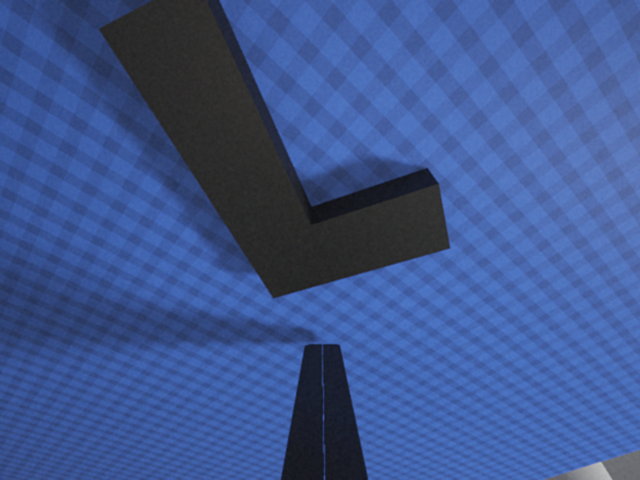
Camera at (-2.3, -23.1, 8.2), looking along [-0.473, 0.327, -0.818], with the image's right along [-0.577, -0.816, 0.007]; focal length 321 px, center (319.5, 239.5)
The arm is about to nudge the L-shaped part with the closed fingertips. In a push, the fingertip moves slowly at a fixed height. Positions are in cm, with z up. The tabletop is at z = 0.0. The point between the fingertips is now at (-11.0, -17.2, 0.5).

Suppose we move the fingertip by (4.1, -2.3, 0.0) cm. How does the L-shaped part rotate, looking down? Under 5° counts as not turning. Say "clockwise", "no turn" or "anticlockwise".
no turn
